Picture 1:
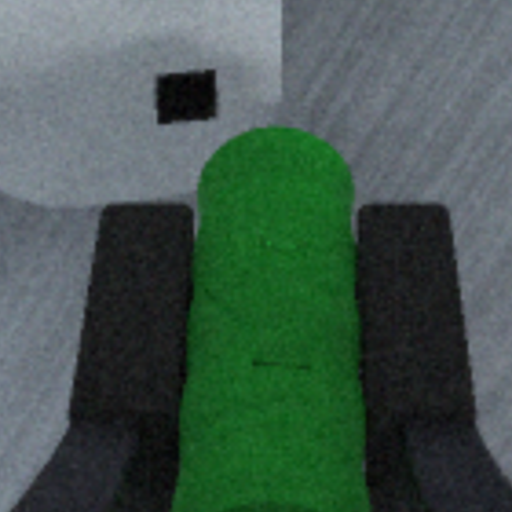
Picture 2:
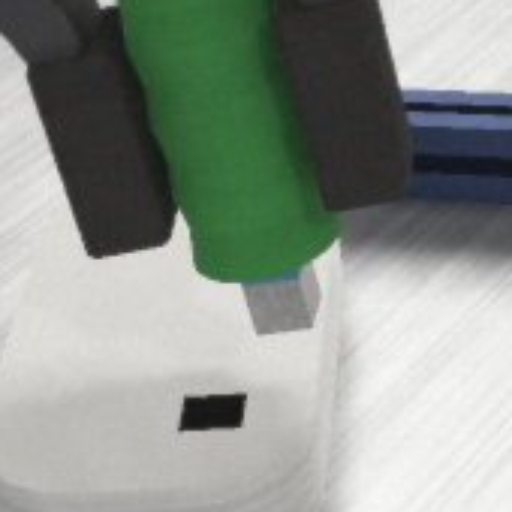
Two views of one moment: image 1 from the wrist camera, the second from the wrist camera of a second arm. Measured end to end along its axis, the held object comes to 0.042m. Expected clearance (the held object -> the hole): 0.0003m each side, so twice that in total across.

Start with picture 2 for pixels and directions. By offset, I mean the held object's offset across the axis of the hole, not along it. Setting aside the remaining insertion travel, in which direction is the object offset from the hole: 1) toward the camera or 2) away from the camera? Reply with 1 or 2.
2
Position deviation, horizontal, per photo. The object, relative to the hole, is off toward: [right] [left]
Right
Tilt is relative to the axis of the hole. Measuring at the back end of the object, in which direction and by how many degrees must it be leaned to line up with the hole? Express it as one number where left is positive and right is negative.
-8°
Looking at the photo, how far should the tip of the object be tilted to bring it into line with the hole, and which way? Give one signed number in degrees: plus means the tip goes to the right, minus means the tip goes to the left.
-8°
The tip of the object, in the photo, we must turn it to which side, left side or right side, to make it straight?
left
